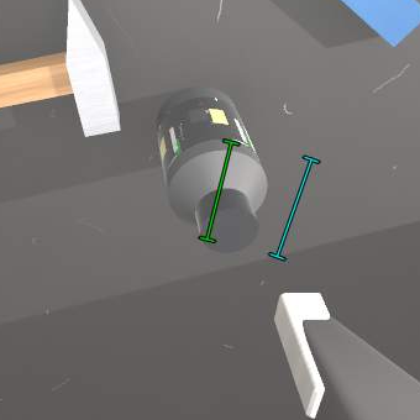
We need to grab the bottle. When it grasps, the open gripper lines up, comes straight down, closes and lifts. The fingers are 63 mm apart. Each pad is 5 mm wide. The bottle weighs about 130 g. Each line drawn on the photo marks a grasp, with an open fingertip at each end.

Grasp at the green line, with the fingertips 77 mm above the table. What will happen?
It's held firmly, and lifts cleanly.
